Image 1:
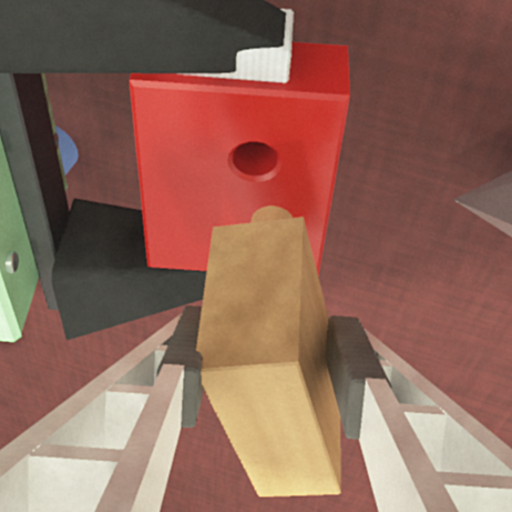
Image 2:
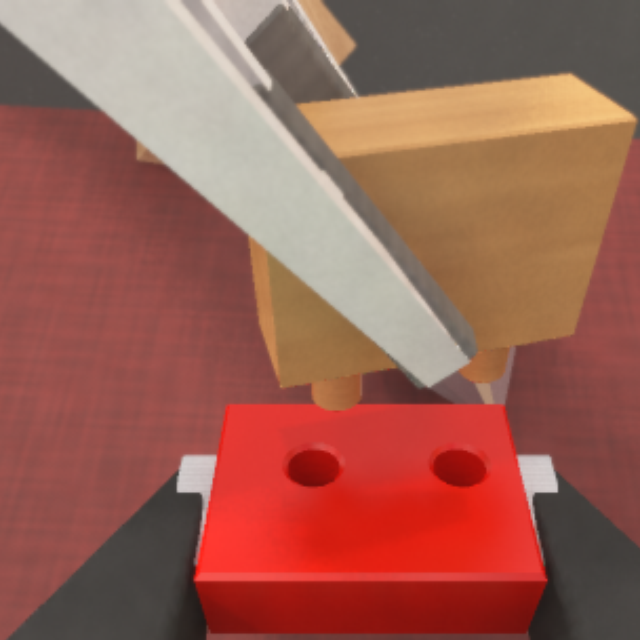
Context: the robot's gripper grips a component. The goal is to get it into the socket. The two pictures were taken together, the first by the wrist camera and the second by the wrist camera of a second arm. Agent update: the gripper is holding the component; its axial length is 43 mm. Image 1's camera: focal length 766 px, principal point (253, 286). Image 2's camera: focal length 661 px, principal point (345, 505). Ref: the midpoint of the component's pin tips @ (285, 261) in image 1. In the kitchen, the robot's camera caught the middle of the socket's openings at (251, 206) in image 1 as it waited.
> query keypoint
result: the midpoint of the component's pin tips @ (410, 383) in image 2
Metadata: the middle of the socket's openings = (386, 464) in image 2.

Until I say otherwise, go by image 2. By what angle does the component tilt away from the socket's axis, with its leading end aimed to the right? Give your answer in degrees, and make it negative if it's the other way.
0
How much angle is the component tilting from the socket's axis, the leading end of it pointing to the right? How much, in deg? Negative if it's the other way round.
0
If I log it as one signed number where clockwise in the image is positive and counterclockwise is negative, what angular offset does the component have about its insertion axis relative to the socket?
-16°
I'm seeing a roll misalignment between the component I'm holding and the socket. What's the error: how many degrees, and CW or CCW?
16° CCW
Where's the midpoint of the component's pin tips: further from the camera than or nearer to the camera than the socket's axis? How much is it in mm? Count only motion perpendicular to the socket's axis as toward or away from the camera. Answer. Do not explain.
8.4 mm further
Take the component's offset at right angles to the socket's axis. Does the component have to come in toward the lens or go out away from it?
in
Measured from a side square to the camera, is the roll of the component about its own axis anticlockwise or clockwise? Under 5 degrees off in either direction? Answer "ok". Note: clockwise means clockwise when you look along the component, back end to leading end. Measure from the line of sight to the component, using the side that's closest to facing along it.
Anticlockwise
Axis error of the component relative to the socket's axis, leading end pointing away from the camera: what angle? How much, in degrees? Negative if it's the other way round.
+1
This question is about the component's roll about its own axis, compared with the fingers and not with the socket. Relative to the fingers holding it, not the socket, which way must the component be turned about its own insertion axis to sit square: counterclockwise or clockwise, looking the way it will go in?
Clockwise
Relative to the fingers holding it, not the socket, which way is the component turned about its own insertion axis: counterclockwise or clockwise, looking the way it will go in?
Counterclockwise
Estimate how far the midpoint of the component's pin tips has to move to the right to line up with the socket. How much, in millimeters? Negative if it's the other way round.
-3.0
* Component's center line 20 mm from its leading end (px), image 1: (281, 336)
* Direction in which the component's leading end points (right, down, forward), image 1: [0.07, -0.77, 0.63]
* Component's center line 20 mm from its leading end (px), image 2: (418, 280)
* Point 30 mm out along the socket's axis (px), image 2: (396, 320)
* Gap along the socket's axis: 12.1 mm
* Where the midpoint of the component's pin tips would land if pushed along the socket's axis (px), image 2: (405, 434)
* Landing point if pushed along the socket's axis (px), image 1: (286, 221)
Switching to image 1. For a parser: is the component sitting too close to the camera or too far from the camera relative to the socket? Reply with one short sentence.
It is too far from the camera.
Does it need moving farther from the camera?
No.
